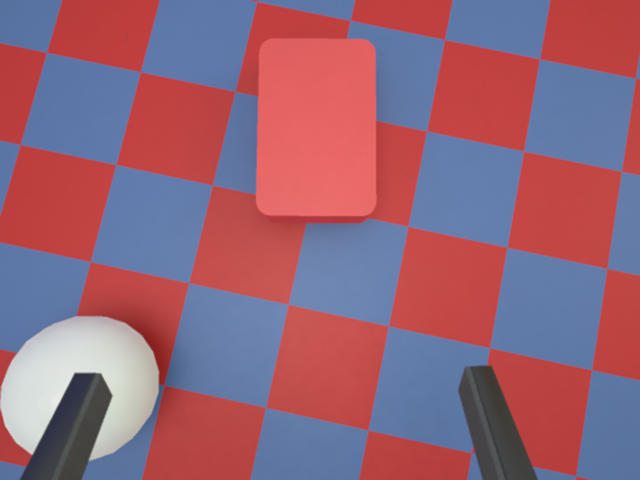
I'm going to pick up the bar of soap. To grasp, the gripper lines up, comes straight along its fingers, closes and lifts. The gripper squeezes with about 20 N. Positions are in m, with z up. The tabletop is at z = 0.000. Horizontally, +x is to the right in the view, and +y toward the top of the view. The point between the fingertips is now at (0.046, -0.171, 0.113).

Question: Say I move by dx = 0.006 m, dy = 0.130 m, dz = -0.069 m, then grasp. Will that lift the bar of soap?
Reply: No

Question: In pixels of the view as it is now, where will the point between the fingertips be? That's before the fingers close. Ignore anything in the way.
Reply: (312, 55)

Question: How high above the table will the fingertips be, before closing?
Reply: 0.044 m

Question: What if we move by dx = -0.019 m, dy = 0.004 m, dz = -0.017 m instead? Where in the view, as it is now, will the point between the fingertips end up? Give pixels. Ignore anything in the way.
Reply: (227, 355)
